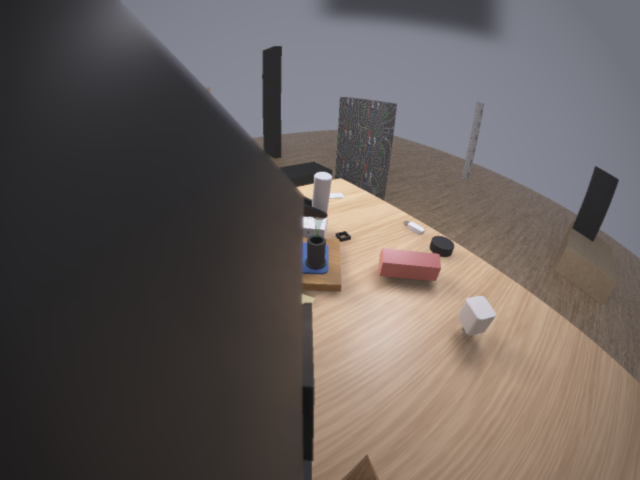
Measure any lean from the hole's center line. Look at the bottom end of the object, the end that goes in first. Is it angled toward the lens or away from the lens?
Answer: away
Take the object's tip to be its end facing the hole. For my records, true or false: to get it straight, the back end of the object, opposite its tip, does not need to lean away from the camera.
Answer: False
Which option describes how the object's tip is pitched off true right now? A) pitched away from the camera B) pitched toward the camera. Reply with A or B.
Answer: A
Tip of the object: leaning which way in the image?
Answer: Left
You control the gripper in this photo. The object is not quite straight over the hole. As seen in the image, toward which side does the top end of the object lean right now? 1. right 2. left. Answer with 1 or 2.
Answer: 1
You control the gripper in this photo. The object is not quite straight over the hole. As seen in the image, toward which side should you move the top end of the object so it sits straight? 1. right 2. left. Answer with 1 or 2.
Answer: 2
